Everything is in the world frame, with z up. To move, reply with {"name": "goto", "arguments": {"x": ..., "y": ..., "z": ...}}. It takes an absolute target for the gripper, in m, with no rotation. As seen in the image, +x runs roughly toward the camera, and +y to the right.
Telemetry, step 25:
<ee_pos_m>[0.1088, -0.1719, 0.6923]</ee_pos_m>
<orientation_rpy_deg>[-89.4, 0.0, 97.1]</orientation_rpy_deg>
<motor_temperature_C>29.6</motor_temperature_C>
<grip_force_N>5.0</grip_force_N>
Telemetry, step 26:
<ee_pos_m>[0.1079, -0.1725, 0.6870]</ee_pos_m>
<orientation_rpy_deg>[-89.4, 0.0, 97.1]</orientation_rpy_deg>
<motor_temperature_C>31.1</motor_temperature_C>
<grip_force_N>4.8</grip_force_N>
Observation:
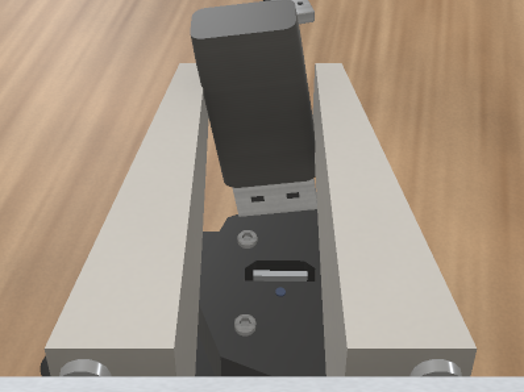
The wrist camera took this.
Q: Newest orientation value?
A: [-89.4, 0.0, 97.1]

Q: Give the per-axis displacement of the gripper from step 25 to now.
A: [-0.0009, -0.0006, -0.0053]

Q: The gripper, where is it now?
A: [0.1079, -0.1725, 0.6870]

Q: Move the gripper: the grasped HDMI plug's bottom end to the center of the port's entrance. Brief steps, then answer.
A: Now at [0.1079, -0.1725, 0.6870]
Move by [-0.0104, -0.0003, -0.0311]
x: 0.1079 - 0.0104 = 0.0975
y: -0.1725 - 0.0003 = -0.1728
z: 0.6870 - 0.0311 = 0.6559
Answer: {"name": "goto", "arguments": {"x": 0.0975, "y": -0.1728, "z": 0.6559}}
